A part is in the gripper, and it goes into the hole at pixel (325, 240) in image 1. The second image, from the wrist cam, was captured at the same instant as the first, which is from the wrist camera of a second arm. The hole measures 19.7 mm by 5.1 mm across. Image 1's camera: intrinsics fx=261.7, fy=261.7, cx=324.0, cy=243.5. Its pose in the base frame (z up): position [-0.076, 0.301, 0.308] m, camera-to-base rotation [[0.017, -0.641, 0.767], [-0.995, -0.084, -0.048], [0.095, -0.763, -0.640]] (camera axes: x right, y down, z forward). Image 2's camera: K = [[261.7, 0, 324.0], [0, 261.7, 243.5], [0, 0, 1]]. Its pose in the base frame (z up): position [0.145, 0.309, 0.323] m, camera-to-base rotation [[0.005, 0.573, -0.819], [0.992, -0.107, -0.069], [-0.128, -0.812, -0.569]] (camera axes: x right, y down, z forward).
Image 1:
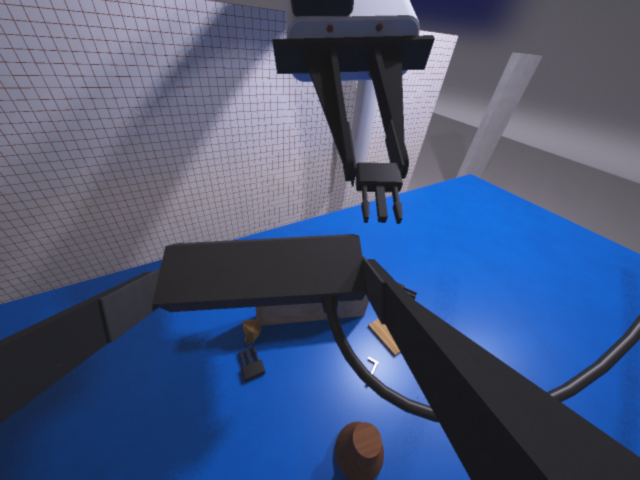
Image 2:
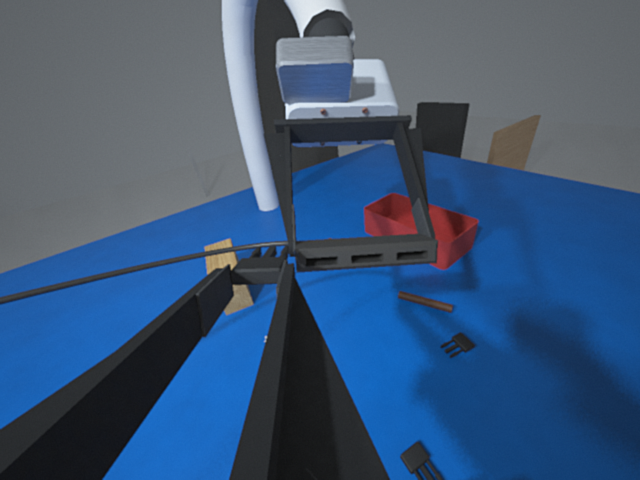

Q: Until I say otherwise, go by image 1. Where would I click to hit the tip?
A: (382, 220)

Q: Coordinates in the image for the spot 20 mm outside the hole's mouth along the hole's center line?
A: (322, 206)

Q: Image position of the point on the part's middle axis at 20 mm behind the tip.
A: (379, 189)

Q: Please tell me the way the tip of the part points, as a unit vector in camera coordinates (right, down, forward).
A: [-0.03, 0.84, -0.54]

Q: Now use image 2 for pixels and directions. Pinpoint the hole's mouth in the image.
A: (321, 261)

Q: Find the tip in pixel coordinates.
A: (273, 249)

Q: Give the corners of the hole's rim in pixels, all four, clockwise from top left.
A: (304, 258), (338, 256), (338, 264), (305, 266)

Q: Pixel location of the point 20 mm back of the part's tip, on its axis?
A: (265, 263)

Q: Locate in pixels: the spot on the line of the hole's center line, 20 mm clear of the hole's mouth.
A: (324, 271)

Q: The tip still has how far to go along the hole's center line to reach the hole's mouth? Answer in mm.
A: 3.9 mm

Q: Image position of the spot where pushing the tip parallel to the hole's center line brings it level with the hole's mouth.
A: (274, 248)

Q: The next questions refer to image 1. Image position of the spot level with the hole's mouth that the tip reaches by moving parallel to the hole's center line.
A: (384, 227)

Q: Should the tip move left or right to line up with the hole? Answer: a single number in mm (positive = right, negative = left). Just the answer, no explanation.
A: -28.5

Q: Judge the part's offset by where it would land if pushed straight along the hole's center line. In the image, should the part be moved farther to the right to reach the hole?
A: No

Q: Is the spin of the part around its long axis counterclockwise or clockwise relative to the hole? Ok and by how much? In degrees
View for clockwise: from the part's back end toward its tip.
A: 0°

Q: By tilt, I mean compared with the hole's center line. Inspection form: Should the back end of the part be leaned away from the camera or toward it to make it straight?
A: The back end should be leaned 7° toward the camera.

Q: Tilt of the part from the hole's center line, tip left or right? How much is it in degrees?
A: 4° left

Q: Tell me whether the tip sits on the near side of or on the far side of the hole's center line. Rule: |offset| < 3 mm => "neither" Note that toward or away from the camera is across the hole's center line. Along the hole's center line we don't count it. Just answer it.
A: near side

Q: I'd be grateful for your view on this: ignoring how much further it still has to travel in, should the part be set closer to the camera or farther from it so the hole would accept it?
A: farther

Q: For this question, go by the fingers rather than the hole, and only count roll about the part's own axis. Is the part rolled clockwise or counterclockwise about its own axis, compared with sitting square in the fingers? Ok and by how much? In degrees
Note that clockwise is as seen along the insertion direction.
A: 0°
